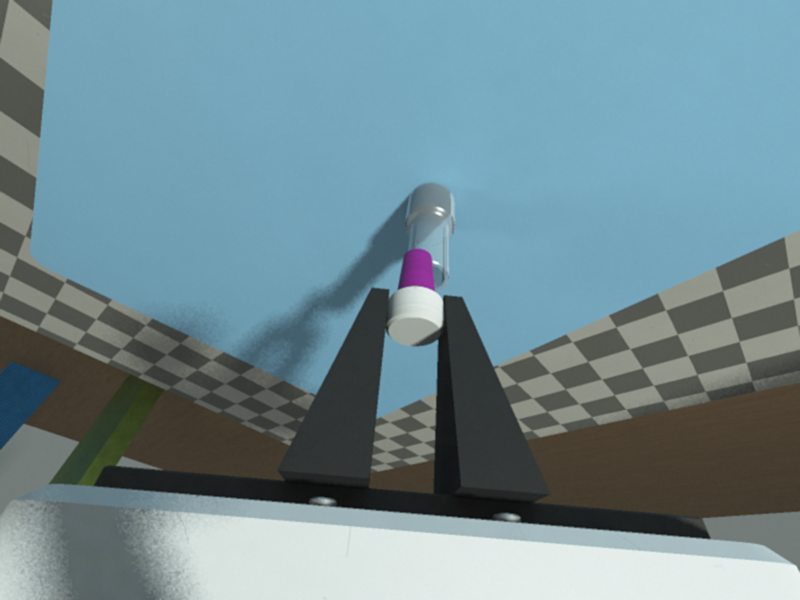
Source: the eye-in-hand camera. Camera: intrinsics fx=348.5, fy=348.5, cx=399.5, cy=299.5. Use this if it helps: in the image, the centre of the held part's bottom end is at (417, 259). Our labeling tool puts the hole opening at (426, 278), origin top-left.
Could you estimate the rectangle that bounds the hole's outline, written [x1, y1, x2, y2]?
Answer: [409, 264, 444, 290]
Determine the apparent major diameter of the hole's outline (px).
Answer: 35 px
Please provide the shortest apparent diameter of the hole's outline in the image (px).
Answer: 26 px
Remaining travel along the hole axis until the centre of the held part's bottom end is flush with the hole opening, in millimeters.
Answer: 2.1 mm
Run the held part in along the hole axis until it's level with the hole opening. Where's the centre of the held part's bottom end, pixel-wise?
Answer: (417, 255)
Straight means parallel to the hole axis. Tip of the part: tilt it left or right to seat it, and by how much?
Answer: Right by 2°
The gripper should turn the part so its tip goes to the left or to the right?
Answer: So the tip goes to the right.
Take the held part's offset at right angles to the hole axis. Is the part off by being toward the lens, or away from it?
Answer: Toward the lens, 11.0 mm.
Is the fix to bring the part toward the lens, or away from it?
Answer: Away from the lens, 11.0 mm.
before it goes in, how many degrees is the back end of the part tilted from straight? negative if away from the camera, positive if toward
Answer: -5°
